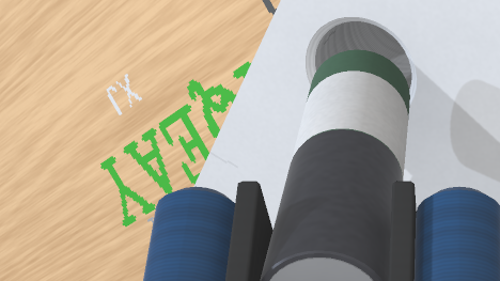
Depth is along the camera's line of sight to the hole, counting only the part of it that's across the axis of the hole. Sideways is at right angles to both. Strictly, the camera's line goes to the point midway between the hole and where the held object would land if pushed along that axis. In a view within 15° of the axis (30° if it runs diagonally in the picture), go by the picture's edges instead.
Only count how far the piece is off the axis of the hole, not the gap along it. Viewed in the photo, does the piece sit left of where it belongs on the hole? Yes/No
No
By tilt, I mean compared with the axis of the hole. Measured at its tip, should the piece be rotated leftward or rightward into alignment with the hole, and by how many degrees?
Rightward, 12°
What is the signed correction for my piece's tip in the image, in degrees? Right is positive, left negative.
12°
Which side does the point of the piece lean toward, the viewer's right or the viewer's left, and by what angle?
The viewer's left, 12°
